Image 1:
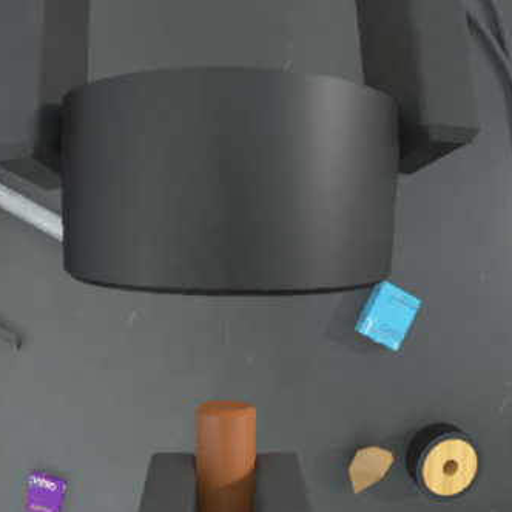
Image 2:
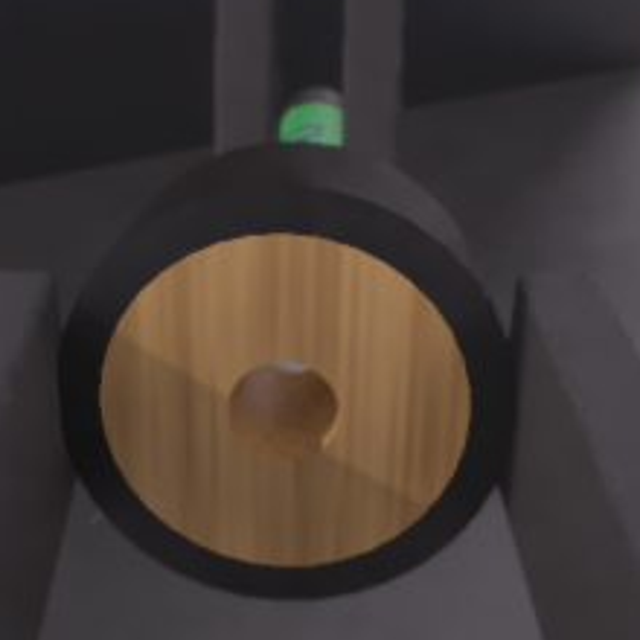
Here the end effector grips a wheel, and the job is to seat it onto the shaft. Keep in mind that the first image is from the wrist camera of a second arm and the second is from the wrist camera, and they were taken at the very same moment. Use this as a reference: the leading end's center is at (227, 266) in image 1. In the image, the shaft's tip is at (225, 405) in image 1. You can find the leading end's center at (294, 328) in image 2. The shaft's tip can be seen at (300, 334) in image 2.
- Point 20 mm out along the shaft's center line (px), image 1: (227, 276)
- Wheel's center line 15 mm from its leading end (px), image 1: (230, 148)
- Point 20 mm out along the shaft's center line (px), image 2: (293, 425)
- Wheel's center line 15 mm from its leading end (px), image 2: (287, 385)
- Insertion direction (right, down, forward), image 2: [0.00, -0.36, 0.93]
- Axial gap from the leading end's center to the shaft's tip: 21 mm
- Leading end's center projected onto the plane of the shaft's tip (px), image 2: (302, 241)
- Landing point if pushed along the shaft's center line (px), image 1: (225, 427)
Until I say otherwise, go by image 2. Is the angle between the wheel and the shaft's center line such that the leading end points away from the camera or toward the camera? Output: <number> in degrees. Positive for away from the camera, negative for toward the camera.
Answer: 10
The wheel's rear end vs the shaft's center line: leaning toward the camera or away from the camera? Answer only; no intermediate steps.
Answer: Toward
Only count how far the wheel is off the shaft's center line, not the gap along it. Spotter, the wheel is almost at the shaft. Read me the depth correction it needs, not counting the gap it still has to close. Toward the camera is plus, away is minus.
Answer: -14 mm
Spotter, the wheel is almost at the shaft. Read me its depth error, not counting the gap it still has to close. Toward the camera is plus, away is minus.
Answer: +14 mm
